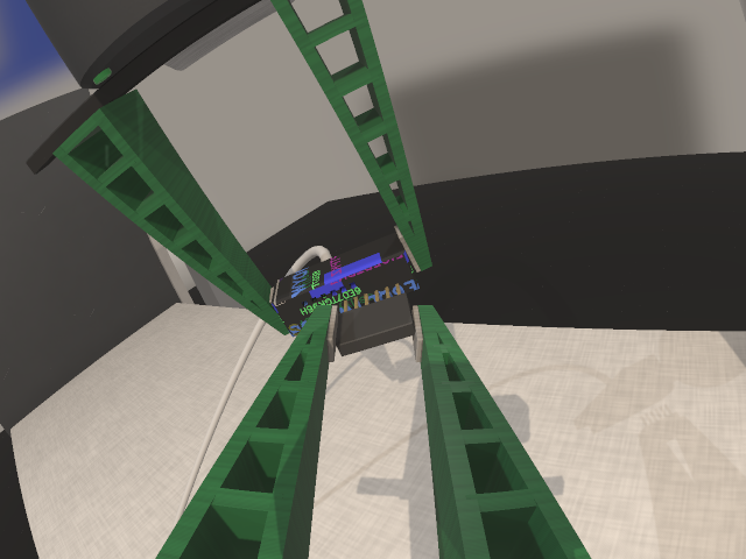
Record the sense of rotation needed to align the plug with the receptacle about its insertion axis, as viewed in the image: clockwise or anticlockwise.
anticlockwise
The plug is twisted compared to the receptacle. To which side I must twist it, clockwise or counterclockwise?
Counterclockwise
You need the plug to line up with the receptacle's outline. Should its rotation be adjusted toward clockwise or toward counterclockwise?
It should be adjusted toward counterclockwise.
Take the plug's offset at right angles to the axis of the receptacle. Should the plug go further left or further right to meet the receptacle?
left
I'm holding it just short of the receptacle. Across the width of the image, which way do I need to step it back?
To the left.
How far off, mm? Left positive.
-14.0 mm
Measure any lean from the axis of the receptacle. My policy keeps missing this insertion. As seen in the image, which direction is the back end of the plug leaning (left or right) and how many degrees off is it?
Left, 2.6 degrees
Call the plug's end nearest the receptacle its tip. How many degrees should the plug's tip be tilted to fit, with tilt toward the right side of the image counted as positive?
-2.6°
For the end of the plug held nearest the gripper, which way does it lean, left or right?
left
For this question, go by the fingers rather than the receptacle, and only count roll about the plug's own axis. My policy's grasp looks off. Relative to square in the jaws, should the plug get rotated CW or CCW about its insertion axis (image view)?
CW
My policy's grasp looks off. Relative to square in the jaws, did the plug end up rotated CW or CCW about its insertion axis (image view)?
CCW
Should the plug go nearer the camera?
No
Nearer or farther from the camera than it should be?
nearer
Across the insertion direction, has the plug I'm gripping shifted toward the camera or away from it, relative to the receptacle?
It has shifted toward the camera.
